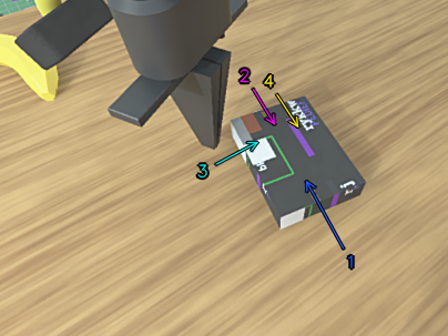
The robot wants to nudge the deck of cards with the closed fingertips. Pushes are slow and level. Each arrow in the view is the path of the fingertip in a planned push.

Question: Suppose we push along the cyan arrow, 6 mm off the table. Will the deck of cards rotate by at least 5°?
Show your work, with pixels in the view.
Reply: The push goes from (216, 164) to (257, 142).
In the view, it goes mostly right.
The center of mass is at (293, 156).
The push's line passes above the center of mass.
Pushing right, above the center of mass, turns it clockwise.
Answer: Yes.
